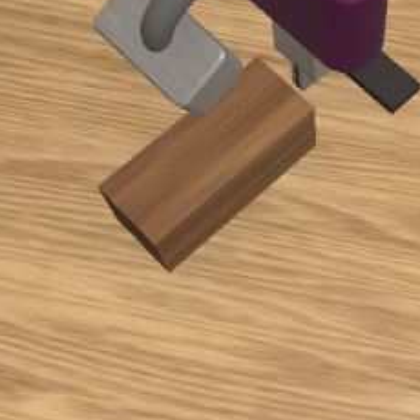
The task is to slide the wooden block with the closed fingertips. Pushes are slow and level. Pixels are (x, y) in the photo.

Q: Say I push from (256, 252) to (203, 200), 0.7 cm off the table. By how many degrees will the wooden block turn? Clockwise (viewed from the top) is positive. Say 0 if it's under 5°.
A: 8
